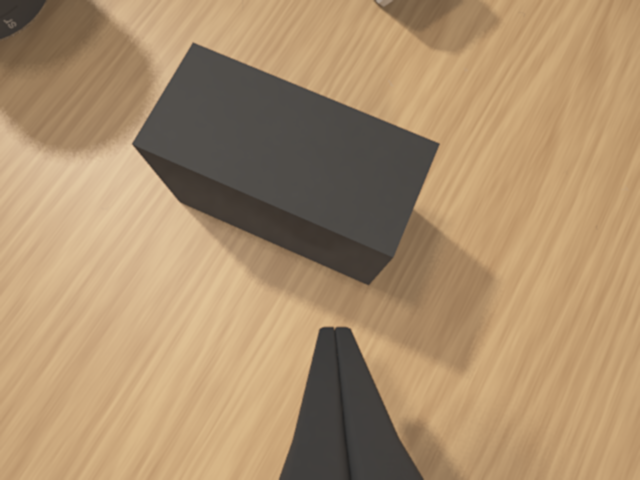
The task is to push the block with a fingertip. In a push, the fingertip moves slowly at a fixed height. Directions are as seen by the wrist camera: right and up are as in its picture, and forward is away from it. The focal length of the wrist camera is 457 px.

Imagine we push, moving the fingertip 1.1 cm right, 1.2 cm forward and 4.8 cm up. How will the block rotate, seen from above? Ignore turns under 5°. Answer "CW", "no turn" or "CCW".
CCW

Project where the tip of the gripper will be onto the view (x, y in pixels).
(363, 197)

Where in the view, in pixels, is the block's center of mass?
(290, 177)
